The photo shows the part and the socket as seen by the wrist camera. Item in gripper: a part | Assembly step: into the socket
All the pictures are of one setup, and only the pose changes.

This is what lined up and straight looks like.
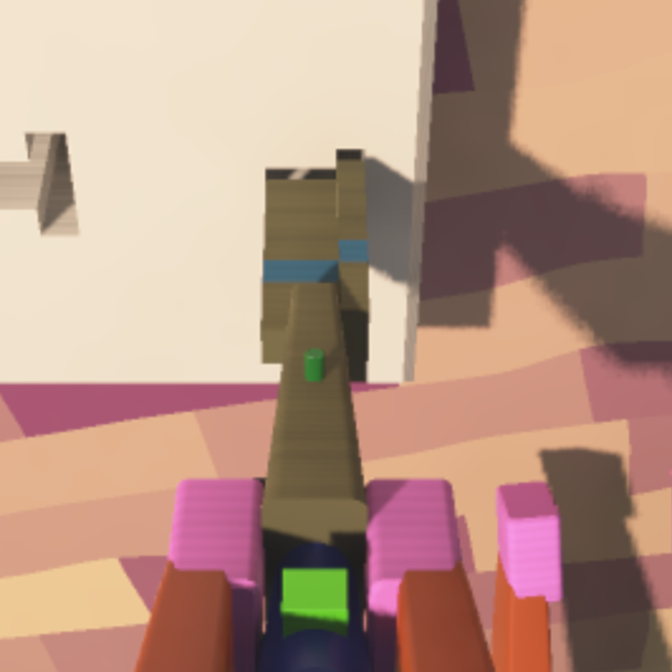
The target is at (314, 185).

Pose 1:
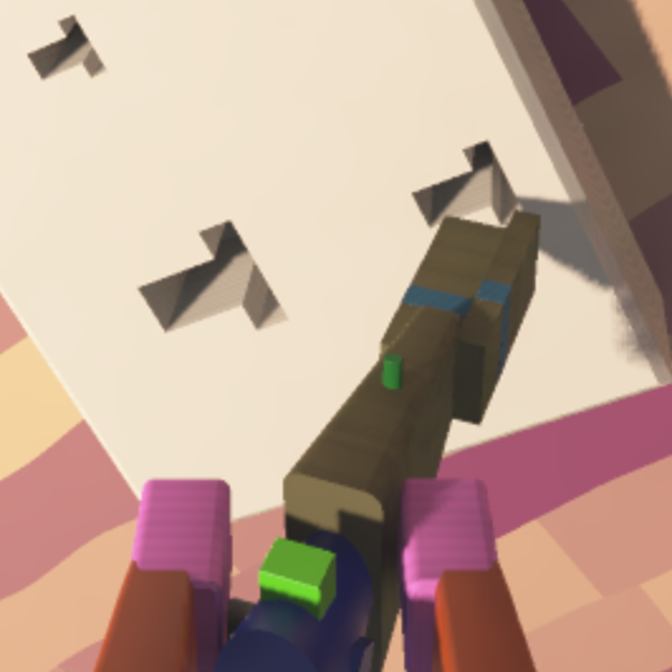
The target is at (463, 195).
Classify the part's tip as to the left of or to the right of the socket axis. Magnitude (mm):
Right, 3.8 mm
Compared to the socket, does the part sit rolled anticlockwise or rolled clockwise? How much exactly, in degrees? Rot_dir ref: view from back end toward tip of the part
Clockwise, 27.5 degrees
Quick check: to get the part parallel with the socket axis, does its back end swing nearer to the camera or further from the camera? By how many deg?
Nearer, 7.3 degrees
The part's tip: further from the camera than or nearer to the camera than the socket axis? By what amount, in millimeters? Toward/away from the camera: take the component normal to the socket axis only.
Further, 0.4 mm
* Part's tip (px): (491, 241)

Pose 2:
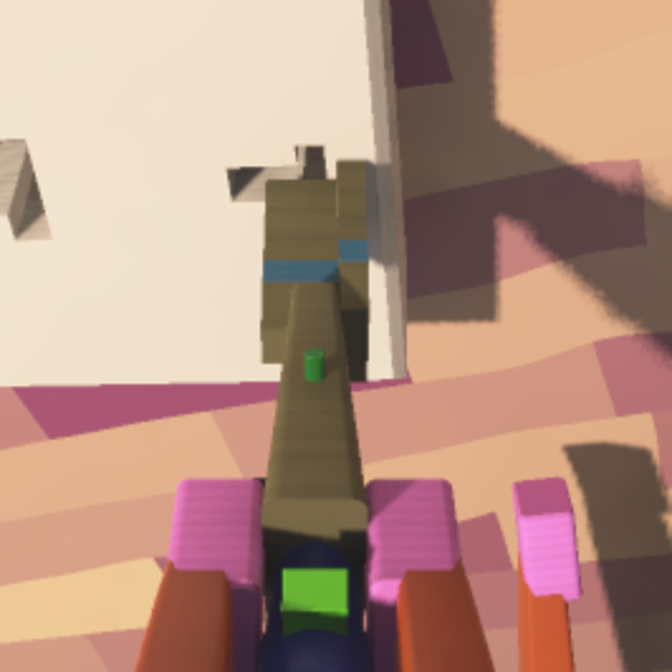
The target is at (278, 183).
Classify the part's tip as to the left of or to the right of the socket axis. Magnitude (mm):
Right, 4.5 mm
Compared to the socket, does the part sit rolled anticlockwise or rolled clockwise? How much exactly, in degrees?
Clockwise, 4.8 degrees
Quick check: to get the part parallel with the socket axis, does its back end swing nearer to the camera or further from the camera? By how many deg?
Further, 0.5 degrees
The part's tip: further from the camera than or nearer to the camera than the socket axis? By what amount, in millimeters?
Further, 0.8 mm
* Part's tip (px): (314, 194)

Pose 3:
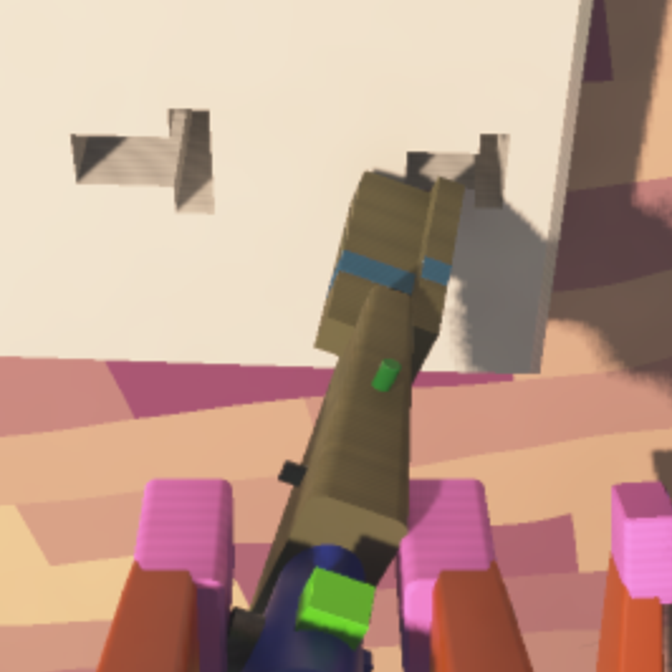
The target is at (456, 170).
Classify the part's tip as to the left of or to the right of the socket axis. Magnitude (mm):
Left, 6.3 mm
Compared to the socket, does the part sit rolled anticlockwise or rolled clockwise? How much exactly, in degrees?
Clockwise, 16.4 degrees
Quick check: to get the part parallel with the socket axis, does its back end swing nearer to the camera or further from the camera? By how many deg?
Further, 0.6 degrees
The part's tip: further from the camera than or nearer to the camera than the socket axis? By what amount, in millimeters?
Further, 2.7 mm
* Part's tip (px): (403, 200)

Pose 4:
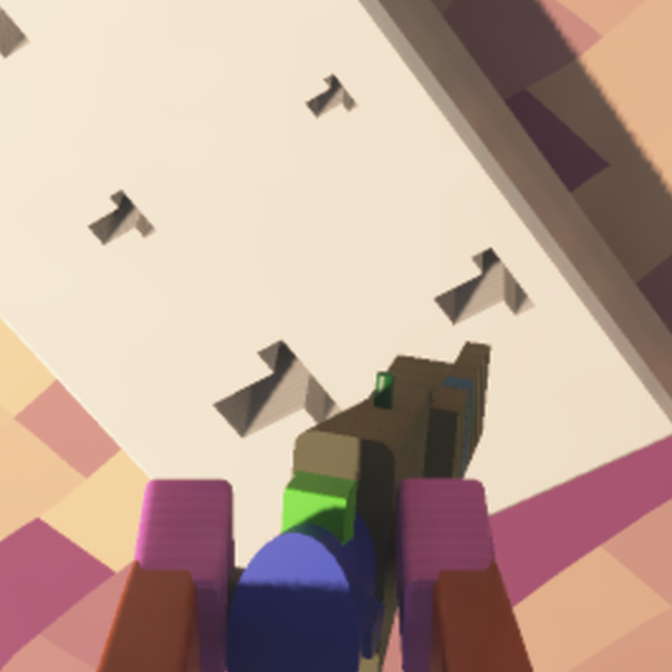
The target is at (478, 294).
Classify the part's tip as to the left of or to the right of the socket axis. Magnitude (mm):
Left, 4.5 mm
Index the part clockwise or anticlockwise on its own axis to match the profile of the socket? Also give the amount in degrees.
Anticlockwise, 36.2 degrees
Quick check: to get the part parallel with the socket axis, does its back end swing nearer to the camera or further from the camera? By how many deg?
Further, 18.4 degrees
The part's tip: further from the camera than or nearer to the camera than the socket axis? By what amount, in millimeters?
Nearer, 7.9 mm
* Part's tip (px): (441, 380)

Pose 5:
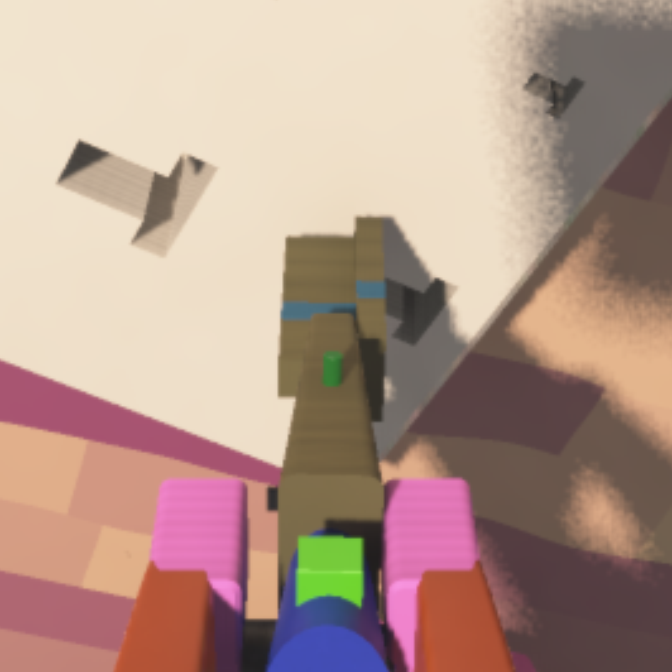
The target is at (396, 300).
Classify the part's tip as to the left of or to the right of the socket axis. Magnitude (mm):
Left, 8.3 mm
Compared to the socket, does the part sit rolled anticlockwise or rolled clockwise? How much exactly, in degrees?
Anticlockwise, 26.1 degrees
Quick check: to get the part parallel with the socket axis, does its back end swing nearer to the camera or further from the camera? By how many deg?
Further, 5.9 degrees
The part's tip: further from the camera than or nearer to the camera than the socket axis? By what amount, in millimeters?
Nearer, 11.4 mm
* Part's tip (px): (333, 253)

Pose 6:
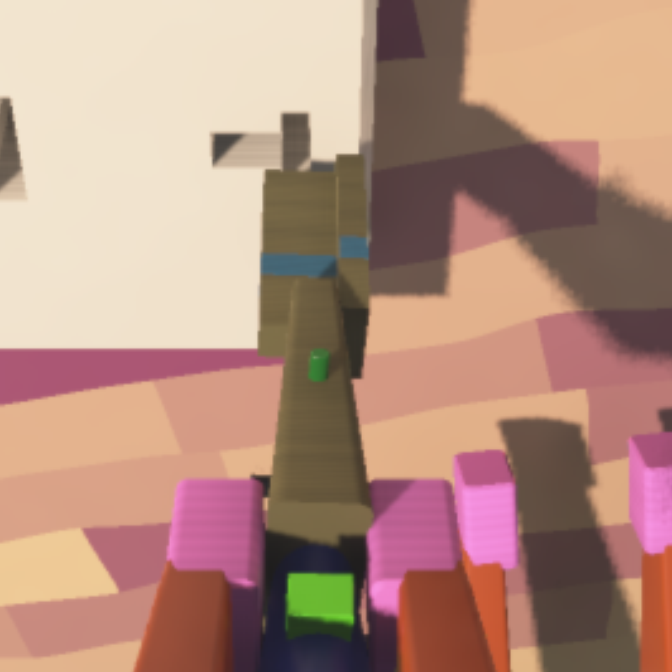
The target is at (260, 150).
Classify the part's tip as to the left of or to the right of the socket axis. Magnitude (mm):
Right, 6.3 mm
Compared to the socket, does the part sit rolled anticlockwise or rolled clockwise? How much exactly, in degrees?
Clockwise, 3.2 degrees
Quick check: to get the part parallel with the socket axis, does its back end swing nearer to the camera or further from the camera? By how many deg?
Nearer, 1.0 degrees
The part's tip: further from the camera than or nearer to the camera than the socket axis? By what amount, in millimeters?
Further, 1.6 mm
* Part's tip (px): (311, 186)
